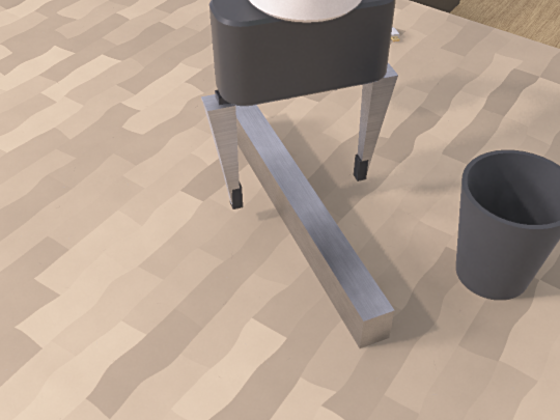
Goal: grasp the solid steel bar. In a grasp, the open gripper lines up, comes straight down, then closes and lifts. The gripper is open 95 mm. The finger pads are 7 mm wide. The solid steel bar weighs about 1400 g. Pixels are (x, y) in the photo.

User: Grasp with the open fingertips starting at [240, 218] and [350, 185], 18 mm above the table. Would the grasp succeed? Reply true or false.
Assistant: true
